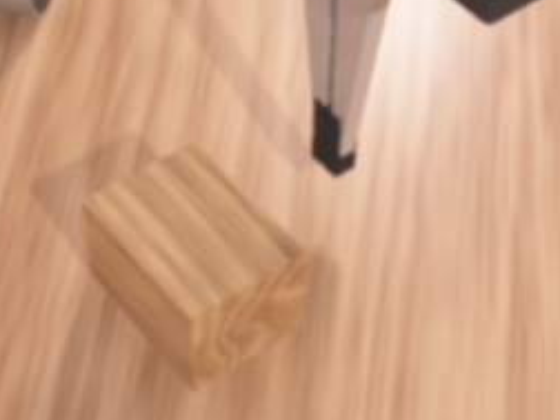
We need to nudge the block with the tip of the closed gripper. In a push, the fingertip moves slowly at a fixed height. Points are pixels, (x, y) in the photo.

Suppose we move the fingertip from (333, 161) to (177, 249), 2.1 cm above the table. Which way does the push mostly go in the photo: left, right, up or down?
left

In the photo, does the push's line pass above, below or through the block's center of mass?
Above it

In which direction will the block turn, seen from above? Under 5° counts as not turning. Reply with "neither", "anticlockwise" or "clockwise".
anticlockwise
